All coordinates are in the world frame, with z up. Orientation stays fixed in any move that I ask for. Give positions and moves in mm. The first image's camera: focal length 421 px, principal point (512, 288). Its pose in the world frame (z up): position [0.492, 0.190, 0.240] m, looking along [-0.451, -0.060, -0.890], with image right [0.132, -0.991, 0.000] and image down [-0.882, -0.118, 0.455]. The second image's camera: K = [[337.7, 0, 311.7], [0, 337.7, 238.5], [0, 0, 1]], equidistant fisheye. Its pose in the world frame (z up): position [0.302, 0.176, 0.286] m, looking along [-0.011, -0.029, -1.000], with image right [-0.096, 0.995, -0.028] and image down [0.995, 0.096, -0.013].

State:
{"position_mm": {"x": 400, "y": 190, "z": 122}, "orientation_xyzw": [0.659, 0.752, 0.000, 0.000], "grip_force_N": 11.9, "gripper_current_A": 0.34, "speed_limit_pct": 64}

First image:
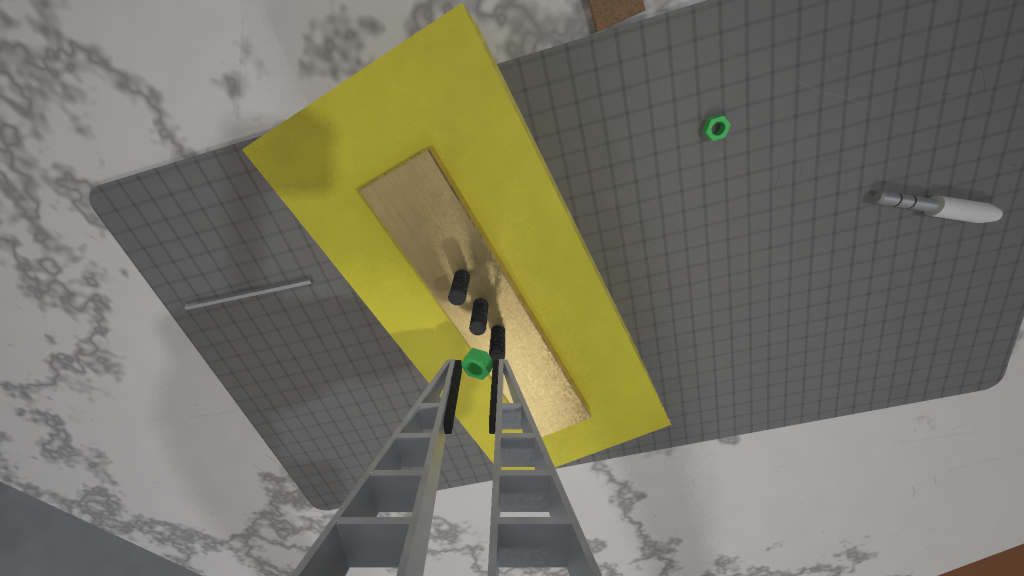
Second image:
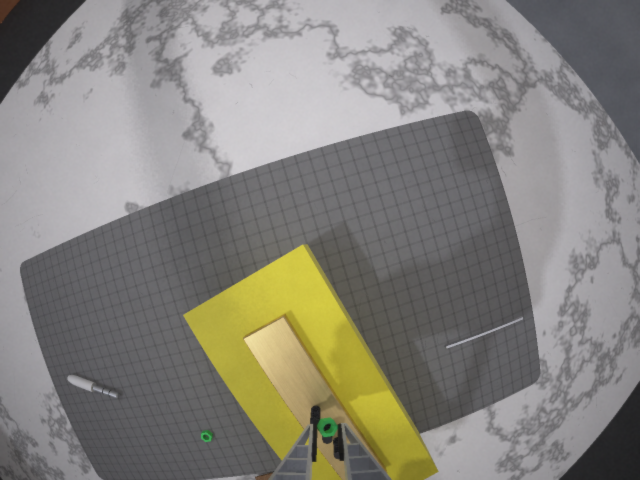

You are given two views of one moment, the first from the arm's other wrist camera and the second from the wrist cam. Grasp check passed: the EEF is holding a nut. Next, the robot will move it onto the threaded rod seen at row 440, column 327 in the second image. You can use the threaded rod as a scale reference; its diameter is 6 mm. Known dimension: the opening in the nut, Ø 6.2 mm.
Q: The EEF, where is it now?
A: {"x": 400, "y": 190, "z": 122}
